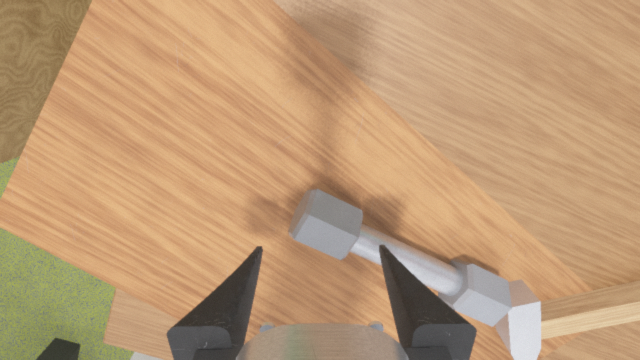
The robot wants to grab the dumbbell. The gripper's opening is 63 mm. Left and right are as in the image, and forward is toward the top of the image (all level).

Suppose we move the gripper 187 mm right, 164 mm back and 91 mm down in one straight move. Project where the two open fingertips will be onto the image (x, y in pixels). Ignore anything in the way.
[471, 325] and [532, 325]

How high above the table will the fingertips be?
-6 mm

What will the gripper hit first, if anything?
The dumbbell

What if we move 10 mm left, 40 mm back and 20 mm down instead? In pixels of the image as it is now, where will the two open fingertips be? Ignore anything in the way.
[257, 279] and [354, 278]

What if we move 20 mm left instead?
[226, 248] and [342, 247]

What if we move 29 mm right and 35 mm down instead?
[316, 215] and [414, 214]

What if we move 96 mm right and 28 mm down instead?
[423, 220] and [524, 219]

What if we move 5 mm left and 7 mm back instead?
[254, 259] and [369, 258]

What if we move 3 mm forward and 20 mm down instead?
[267, 222] and [373, 221]

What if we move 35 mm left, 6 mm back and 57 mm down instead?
[228, 206] and [315, 206]
